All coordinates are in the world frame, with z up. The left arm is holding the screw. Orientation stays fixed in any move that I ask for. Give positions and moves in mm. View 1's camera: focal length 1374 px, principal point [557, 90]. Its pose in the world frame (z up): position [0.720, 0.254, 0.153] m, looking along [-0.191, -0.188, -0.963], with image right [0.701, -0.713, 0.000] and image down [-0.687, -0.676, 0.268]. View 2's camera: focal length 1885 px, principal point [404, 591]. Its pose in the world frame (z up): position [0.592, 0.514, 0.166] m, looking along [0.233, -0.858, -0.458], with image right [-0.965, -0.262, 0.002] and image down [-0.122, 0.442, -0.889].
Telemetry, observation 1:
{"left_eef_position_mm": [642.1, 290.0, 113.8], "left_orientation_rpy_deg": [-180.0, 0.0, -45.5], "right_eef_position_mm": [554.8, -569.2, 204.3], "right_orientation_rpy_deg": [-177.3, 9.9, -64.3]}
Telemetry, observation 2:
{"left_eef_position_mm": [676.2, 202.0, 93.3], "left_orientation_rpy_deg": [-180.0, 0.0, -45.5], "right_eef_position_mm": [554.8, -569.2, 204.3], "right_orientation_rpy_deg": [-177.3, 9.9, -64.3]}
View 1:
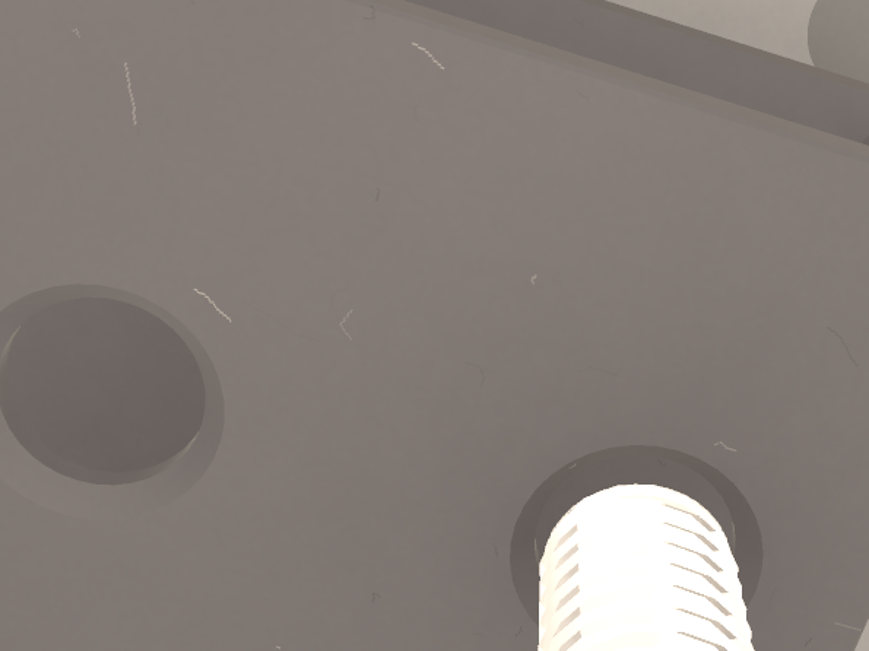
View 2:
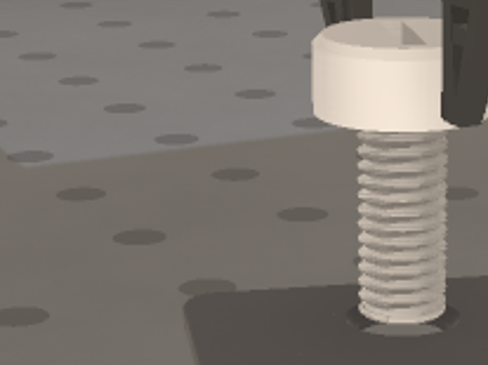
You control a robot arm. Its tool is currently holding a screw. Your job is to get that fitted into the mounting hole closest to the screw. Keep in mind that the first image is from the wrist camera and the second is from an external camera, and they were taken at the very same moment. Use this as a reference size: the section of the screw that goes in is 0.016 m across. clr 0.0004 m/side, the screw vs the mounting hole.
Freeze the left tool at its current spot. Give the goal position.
[676.2, 202.0, 93.3]
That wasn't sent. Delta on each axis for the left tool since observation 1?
[34.1, -88.0, -20.5]
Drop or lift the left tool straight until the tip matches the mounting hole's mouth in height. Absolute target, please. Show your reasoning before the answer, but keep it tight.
Now at [676.2, 202.0, 93.3]
Move by [0.0, 0.0, -1.1]
x: 676.2 + 0.0 = 676.2
y: 202.0 + 0.0 = 202.0
z: 93.3 - 1.1 = 92.2
Answer: [676.2, 202.0, 92.2]
